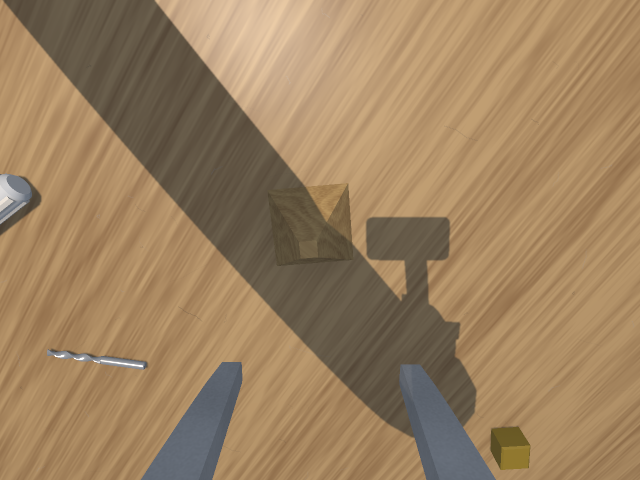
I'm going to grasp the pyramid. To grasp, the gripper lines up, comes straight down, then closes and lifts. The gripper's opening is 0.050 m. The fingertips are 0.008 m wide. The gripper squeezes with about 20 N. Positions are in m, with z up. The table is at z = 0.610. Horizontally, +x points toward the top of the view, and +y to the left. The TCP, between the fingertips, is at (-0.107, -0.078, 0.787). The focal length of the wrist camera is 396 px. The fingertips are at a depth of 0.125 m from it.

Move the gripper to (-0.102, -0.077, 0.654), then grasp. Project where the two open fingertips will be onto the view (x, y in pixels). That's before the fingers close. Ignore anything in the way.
(280, 238) and (359, 239)

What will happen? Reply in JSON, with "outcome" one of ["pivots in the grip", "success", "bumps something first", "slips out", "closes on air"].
{"outcome": "success"}
